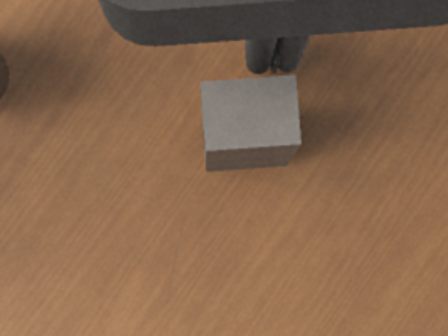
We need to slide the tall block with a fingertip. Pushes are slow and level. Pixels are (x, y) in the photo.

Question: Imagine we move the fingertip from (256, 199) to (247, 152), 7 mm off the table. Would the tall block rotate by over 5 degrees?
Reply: No
